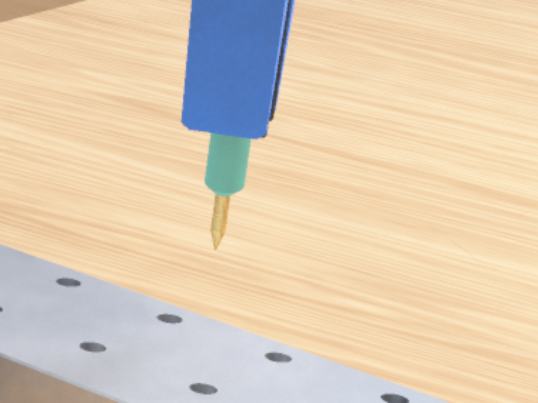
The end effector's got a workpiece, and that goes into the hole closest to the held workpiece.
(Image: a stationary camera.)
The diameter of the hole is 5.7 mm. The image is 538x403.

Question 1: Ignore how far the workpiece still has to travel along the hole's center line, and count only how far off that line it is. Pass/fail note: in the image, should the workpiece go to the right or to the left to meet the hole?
To the left
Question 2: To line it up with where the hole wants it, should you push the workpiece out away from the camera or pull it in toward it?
Push out
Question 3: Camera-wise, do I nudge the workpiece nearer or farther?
farther
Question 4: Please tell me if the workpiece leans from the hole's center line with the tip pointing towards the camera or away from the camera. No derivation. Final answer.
away
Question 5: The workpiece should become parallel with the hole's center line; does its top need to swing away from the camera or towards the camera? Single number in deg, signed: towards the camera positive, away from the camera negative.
-14
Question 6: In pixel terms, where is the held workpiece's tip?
(215, 249)
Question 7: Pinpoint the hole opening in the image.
(169, 318)
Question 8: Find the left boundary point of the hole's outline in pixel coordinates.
(156, 316)
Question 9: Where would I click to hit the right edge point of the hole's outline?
(182, 320)
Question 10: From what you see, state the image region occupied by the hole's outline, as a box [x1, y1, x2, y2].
[156, 313, 182, 323]
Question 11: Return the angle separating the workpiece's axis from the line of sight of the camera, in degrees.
58
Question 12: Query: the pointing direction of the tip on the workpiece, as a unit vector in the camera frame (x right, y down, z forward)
[-0.04, 0.82, 0.57]
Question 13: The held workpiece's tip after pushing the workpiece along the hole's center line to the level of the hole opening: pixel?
(204, 326)
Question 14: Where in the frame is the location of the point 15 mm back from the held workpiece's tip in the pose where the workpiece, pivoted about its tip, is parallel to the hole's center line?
(224, 182)
